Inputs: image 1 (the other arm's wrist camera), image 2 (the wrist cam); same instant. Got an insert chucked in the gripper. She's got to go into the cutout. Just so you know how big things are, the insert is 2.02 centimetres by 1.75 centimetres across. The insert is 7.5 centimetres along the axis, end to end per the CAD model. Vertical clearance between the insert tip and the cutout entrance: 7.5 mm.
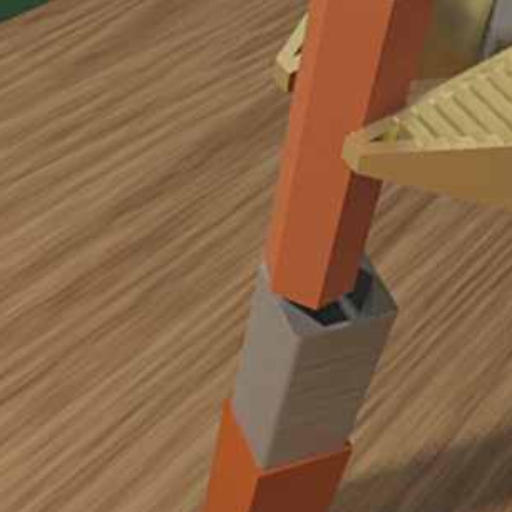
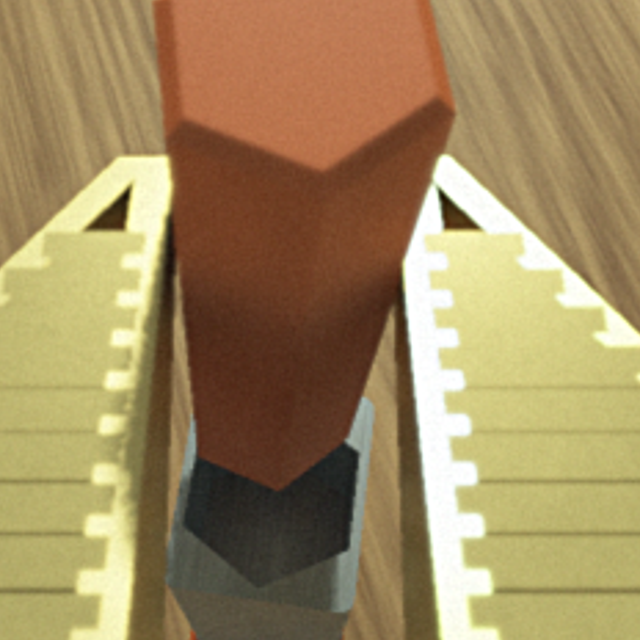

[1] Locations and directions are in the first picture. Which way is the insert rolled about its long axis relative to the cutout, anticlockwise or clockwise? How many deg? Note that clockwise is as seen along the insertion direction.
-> Anticlockwise, 15 degrees

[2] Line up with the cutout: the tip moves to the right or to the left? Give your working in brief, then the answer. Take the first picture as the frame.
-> Tip at (306, 277), cutout at (328, 286)
Gap along the axis ≈ 7.5 mm
Pushed straight in, it lands at (301, 299)
Its miss has a component of 23.2 px to the left
Scale that way ≈ 4.54 px/mm
Offset = 23.2 / 4.54 = 5.1 mm
Answer: Right

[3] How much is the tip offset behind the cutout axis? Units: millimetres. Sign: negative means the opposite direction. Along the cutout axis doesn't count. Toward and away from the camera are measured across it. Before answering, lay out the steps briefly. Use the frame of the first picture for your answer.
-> The first picture: tip at (306, 277), cutout at (328, 286)
The second picture: tip at (267, 407), cutout at (272, 488)
Let g be the gap along the axis, d the offset away from the first picture's camera, and s the offset to the right in the first picture
s ≈ -5.1 mm
In the first picture it looks 0.6 mm out along the axis: 0.66 g + 0.75 d + 0.01 s = 0.6
In the second picture it looks 9.2 mm out along the axis: 0.23 g - 0.72 d - 0.66 s = 9.2
Solving: g = 7.5 mm, d = -5.7 mm
Answer: -5.7

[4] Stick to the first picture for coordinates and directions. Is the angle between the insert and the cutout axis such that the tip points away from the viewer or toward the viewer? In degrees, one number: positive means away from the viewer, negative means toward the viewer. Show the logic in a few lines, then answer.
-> If it were straight, the insert would be seen about 41° from end-on
It's seen about 43° from end-on
Its upper end leans 43 - 41 = 2° away from the viewer, so its tip points toward the viewer
Answer: -2

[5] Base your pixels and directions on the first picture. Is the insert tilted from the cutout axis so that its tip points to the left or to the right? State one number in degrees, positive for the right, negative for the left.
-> 1
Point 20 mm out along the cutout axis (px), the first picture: (346, 225)
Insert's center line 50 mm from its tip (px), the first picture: (350, 87)
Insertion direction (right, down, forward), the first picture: [-0.13, 0.69, 0.72]
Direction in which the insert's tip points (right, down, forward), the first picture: [-0.11, 0.72, 0.69]
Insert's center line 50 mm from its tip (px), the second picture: (285, 223)
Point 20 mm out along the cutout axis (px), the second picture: (270, 443)
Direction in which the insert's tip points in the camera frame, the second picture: [-0.04, 0.49, 0.87]
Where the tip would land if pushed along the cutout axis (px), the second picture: (268, 425)

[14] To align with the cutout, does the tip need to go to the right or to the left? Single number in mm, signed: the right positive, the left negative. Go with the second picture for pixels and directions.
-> 0.5

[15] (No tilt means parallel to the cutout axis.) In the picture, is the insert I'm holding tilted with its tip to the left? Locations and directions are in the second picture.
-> Yes
